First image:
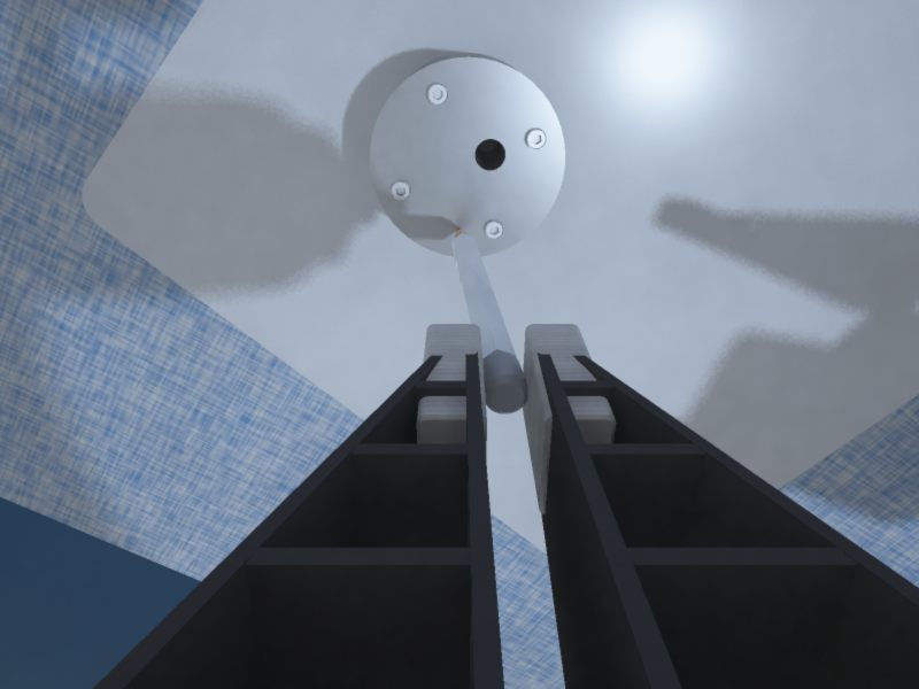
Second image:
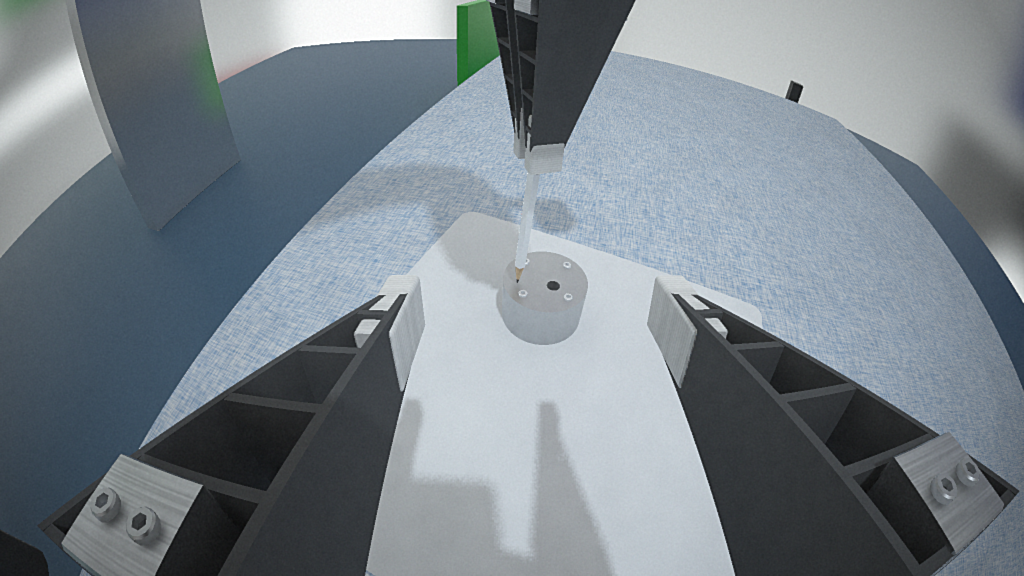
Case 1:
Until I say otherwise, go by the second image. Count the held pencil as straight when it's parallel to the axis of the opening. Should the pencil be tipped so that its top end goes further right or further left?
left

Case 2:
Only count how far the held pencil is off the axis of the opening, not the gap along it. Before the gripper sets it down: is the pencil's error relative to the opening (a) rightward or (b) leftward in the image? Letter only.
b

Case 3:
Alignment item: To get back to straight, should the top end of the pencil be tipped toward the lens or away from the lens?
The top end should be tipped 3.3° away from the lens.

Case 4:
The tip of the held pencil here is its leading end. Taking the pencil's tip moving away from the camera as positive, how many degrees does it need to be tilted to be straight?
-3.3°
